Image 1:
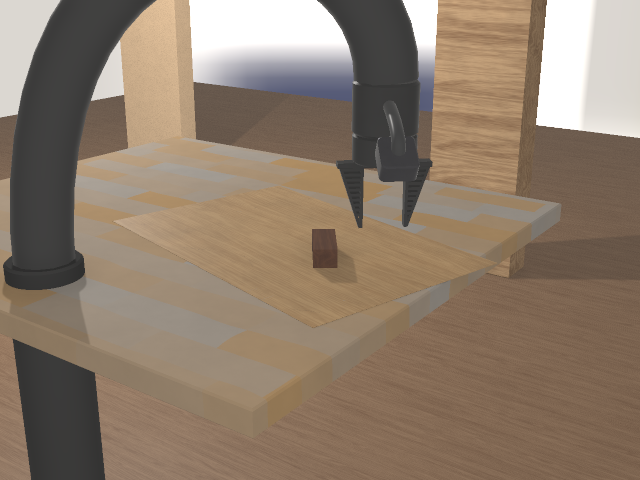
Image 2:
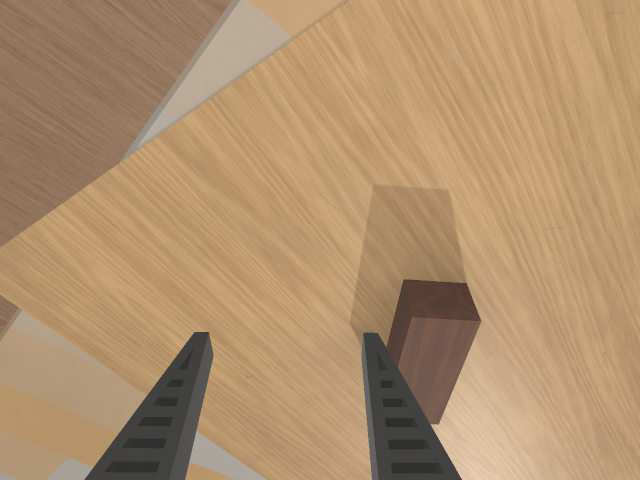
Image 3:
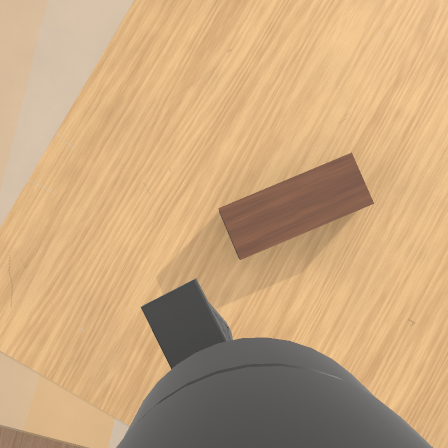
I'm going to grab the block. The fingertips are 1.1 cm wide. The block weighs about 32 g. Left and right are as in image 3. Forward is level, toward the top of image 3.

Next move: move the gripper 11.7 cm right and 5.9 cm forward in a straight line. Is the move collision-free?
Yes
